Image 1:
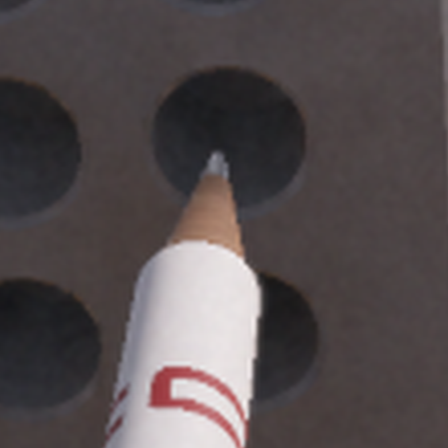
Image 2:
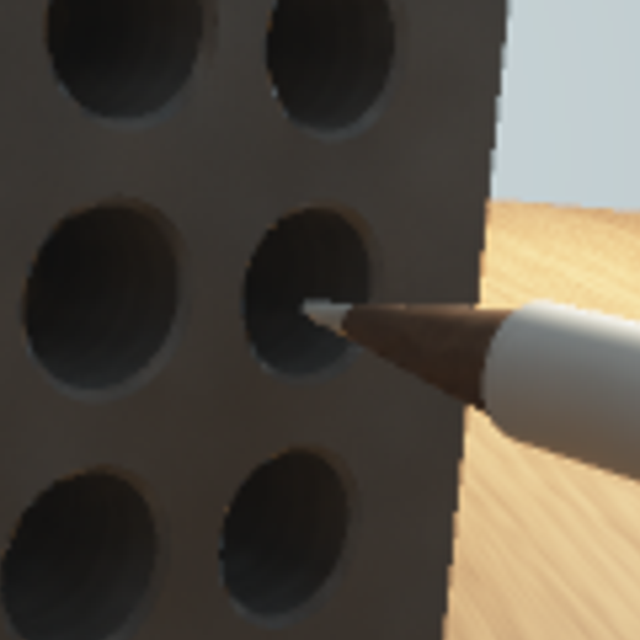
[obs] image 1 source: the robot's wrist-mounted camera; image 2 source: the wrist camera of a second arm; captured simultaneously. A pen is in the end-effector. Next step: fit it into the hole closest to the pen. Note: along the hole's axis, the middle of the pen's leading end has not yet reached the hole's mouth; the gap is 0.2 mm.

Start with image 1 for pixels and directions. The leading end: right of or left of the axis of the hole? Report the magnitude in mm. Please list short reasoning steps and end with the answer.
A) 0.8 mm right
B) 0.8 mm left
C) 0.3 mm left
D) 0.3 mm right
Leading end at [218, 156], hole at [228, 144]
Gap along the axis ≈ 0.2 mm
Pushed straight in, it lands at [218, 155]
Its miss has a component of 8.2 px left
Scale that way ≈ 10.23 px/mm
Offset = 8.2 / 10.23 = 0.8 mm
So: B

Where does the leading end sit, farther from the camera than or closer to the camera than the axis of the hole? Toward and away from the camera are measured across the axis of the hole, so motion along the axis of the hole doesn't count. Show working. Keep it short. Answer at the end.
Image 1: leading end at [218, 156], hole at [228, 144]
Image 2: leading end at [306, 308], hole at [315, 293]
Let g be the gap along the axis, d the offset away from image 1's camera, and s the offset to the right in image 1
s ≈ -0.8 mm
In image 1 it looks 1.3 mm out along the axis: 0.47 g + 0.88 d = 1.3
In image 2 it looks -0.5 mm out along the axis: 0.68 g + 0.02 d + 0.73 s = -0.5
Solving: g = 0.1 mm, d = 1.4 mm
So: Farther
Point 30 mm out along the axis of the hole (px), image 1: [206, 311]
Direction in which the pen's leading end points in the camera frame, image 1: [0.02, -0.30, 0.95]
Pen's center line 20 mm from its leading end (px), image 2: [476, 355]
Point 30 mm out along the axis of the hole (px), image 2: [590, 368]
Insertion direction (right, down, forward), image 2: [-0.56, -0.10, 0.82]
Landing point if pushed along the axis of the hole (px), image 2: [305, 307]
